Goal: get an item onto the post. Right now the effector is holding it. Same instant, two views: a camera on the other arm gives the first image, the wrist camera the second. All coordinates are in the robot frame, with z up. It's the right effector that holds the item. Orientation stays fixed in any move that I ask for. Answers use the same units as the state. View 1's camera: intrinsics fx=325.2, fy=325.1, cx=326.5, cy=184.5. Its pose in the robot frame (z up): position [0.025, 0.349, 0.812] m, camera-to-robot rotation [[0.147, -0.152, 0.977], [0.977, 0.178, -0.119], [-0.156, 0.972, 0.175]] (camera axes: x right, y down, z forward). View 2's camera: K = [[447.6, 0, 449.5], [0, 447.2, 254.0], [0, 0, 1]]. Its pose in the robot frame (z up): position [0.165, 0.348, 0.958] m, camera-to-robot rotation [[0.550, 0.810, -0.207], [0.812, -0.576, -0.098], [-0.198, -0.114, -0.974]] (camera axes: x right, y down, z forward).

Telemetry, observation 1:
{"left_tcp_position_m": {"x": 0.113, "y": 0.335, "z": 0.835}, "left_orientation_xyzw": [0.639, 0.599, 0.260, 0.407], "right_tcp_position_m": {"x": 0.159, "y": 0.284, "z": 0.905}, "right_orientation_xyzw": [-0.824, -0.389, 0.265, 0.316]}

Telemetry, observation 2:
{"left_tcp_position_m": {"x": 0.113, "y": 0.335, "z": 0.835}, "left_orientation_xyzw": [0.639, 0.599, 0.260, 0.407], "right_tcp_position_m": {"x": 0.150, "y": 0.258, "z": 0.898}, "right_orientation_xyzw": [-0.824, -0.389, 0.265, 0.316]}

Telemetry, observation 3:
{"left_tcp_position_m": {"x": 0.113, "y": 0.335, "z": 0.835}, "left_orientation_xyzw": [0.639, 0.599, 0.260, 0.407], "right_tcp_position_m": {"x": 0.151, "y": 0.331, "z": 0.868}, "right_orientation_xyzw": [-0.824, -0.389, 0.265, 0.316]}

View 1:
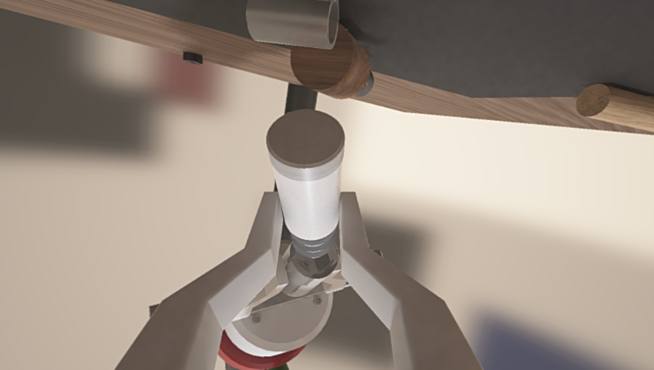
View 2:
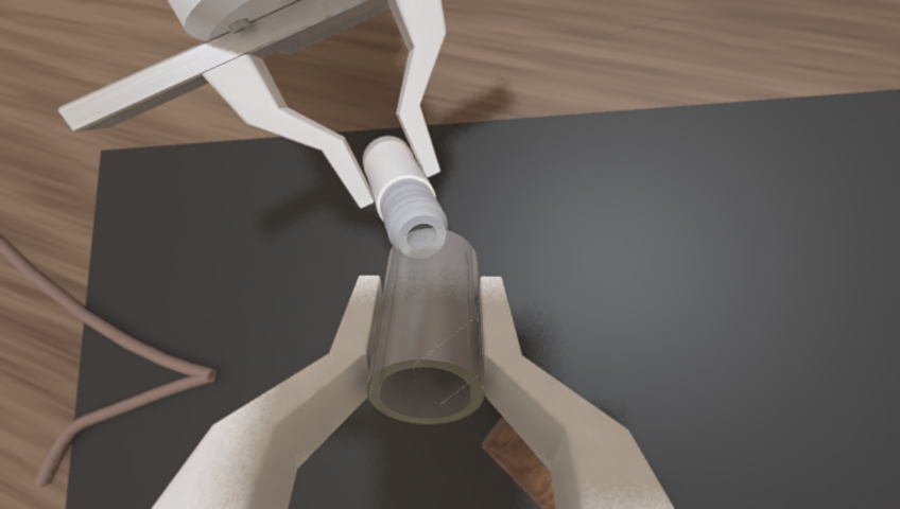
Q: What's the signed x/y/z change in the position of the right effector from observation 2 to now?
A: {"x": 0.001, "y": 0.073, "z": -0.030}
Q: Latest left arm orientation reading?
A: [0.639, 0.599, 0.260, 0.407]
